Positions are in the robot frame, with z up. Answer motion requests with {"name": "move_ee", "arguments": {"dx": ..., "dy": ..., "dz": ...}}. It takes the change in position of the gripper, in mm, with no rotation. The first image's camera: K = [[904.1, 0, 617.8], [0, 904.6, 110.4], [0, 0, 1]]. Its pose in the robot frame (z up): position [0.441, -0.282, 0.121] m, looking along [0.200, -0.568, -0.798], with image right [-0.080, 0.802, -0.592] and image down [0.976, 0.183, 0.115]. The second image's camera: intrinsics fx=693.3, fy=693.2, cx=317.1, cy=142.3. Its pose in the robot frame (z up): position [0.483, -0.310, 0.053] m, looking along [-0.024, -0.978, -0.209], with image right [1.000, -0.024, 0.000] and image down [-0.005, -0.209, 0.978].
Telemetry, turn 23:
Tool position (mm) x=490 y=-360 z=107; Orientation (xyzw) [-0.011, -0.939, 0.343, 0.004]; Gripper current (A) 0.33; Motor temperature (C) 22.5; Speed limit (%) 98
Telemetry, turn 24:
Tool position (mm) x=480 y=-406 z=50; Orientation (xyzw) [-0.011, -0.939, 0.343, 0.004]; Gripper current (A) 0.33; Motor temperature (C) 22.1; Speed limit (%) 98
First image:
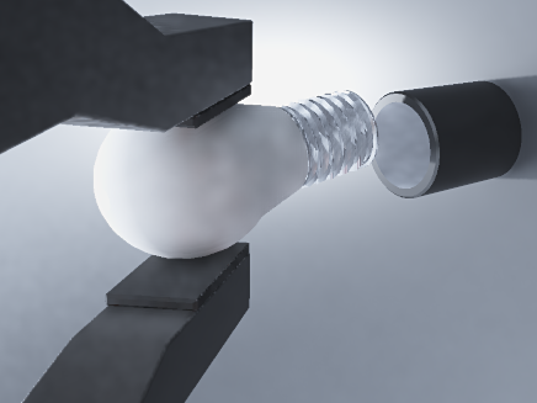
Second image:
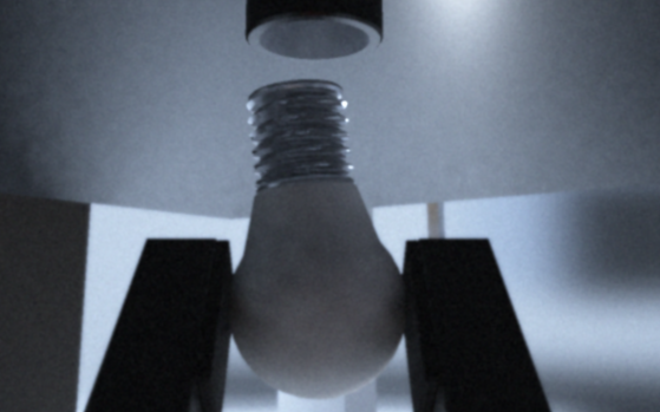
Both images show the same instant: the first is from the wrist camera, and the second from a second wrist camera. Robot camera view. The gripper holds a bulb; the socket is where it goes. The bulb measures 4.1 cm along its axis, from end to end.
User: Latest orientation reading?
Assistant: [-0.011, -0.939, 0.343, 0.004]
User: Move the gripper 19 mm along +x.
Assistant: {"name": "move_ee", "arguments": {"dx": 19, "dy": 0, "dz": 0}}
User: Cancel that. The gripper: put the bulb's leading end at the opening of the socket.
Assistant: {"name": "move_ee", "arguments": {"dx": 3, "dy": 5, "dz": -6}}
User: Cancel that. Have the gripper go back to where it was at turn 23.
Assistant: {"name": "move_ee", "arguments": {"dx": 10, "dy": 46, "dz": 57}}
